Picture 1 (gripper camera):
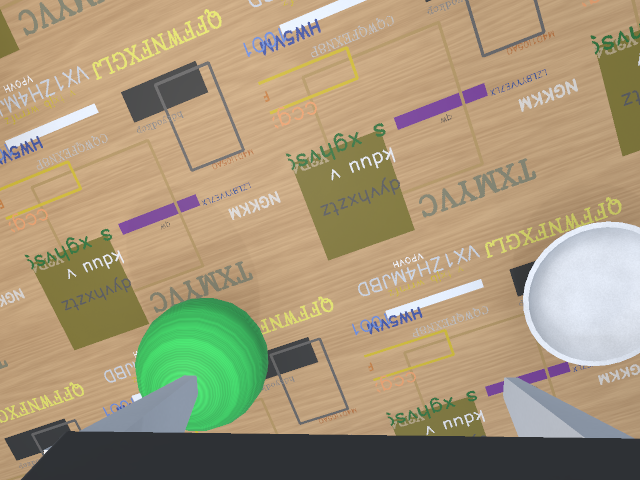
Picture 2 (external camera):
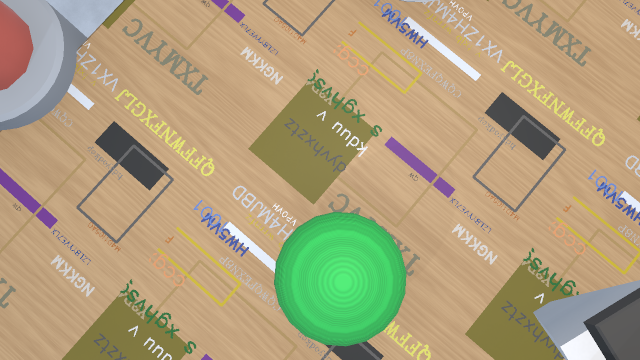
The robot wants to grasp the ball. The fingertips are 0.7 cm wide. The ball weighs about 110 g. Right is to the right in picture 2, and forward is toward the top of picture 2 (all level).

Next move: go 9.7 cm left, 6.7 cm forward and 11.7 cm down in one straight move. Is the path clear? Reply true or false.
false
